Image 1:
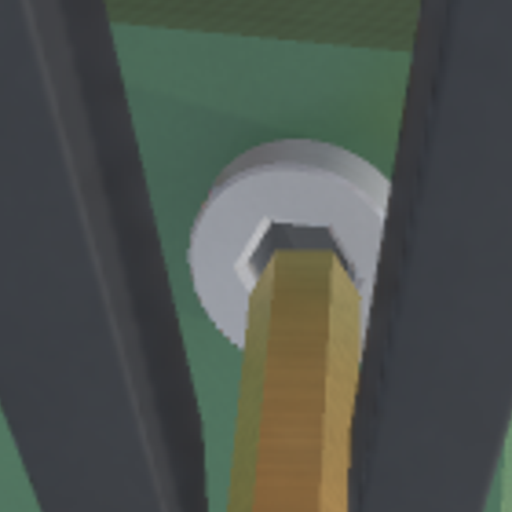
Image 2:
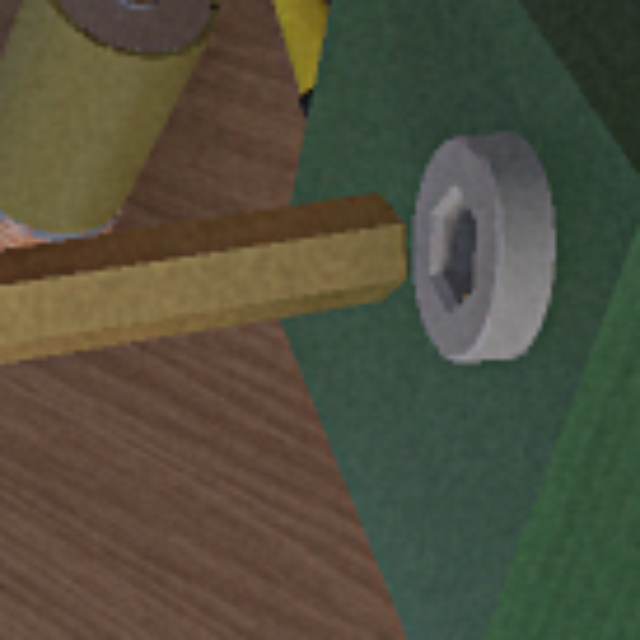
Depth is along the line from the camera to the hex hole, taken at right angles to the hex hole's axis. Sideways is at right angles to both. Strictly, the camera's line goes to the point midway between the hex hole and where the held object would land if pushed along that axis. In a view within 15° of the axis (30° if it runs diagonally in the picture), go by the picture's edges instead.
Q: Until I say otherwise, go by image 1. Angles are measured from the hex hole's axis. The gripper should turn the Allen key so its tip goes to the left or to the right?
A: So the tip goes to the right.
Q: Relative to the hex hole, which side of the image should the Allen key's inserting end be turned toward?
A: Right
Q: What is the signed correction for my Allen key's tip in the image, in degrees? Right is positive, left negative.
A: 9°
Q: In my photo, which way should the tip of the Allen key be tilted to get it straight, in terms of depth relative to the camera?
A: Toward the camera
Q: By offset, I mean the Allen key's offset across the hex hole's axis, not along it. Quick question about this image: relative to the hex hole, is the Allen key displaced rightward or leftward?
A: It's displaced rightward.
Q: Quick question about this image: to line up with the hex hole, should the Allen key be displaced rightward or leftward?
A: It should be displaced leftward.
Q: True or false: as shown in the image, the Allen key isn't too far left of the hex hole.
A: True
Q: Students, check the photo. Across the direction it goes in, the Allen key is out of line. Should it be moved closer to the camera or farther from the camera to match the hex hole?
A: Farther
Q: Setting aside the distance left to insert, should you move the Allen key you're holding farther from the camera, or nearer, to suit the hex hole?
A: Farther
